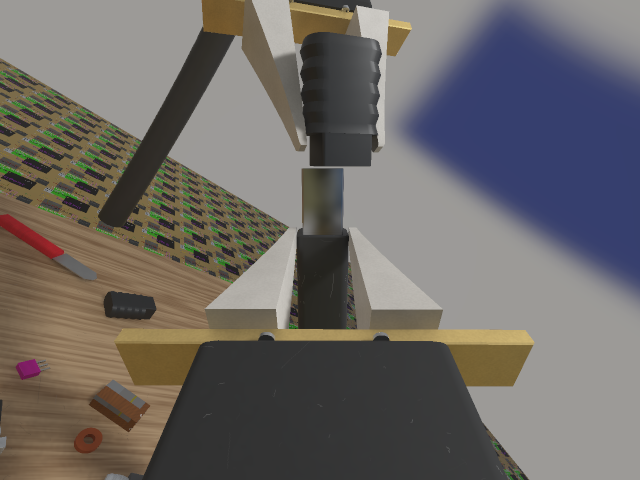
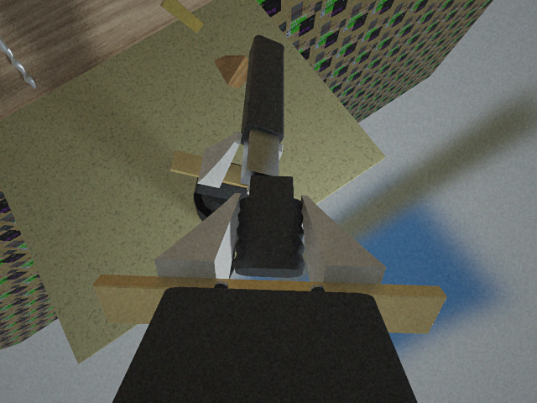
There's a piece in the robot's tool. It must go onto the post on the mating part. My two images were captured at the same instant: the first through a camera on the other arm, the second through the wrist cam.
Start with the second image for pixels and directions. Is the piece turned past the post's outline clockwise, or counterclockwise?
counterclockwise
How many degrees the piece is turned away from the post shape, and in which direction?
20° counterclockwise
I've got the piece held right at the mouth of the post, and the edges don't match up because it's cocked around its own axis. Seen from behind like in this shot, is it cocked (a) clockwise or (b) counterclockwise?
b
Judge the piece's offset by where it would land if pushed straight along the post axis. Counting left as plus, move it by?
8 mm
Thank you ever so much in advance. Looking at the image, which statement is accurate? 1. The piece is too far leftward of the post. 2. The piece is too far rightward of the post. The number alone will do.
2
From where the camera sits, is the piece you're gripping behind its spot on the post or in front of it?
Behind
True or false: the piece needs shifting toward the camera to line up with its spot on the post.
True
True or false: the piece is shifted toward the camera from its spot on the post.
False
